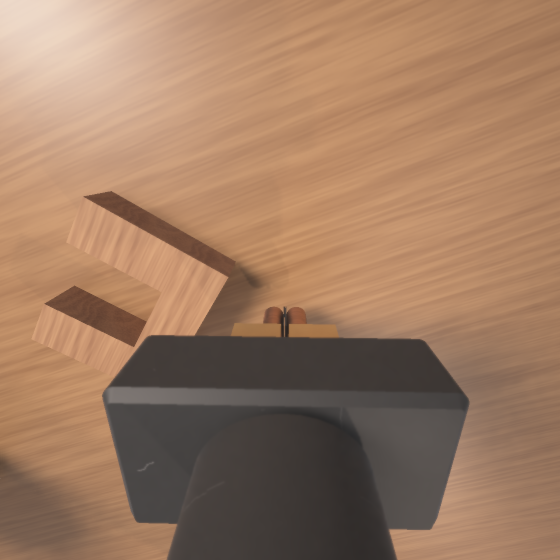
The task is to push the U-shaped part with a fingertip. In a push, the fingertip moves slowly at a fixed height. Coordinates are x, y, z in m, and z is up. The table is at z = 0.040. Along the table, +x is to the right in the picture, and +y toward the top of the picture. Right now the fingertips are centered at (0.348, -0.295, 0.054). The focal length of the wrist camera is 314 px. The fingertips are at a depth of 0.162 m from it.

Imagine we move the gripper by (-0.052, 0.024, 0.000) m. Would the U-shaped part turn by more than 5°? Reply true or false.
true

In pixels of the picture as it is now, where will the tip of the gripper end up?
(179, 274)

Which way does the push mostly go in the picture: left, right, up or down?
left

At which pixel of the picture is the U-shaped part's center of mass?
(144, 303)

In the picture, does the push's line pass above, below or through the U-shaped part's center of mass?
Above it

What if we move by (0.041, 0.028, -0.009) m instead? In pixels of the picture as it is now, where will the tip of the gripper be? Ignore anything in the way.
(366, 260)

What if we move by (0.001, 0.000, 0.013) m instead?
(287, 330)

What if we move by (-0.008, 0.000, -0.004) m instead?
(270, 314)
